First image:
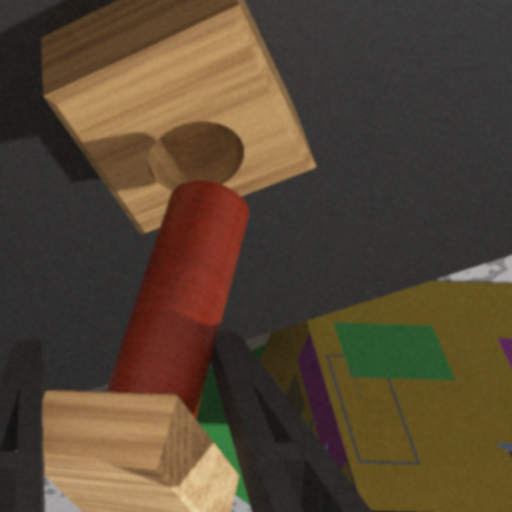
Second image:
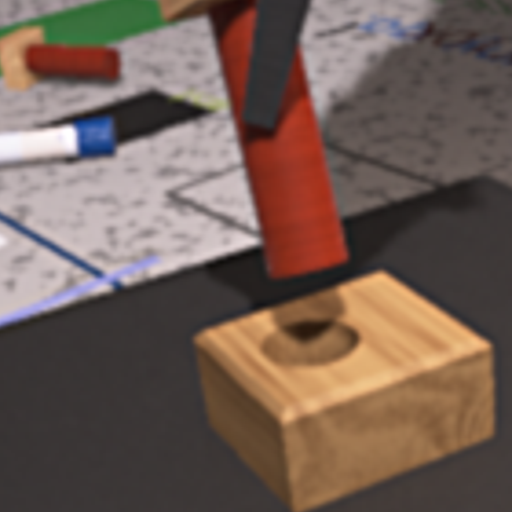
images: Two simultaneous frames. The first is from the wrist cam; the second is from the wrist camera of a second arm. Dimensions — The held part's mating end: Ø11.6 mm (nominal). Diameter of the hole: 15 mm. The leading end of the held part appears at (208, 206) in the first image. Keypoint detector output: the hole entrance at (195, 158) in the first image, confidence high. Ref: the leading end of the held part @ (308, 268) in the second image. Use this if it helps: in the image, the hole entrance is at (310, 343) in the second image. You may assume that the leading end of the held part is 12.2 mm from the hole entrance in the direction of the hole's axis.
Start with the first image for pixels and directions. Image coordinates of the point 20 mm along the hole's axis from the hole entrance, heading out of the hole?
(216, 251)
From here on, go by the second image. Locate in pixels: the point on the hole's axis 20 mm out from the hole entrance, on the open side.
(294, 217)
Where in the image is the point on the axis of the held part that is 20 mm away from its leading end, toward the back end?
(276, 127)
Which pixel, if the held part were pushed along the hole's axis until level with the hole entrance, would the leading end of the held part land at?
(317, 342)
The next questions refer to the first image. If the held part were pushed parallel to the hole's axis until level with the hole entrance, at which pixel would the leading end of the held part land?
(196, 153)
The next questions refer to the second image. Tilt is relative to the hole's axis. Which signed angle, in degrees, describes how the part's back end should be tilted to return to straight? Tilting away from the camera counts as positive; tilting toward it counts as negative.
-20.9°
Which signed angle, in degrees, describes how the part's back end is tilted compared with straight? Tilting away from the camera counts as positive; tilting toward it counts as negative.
+20.9°
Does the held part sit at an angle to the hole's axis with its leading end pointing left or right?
Right
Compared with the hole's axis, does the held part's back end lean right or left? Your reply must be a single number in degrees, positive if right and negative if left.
-6.2
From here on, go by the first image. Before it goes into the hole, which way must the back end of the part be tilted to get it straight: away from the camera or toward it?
The back end must be tilted 2.2° toward the camera.
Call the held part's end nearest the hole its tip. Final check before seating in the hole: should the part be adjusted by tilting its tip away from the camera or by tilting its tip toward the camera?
It should be adjusted by tilting its tip 2.2° away from the camera.
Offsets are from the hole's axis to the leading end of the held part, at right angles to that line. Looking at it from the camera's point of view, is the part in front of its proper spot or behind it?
front
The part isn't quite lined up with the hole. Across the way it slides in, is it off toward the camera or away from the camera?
toward
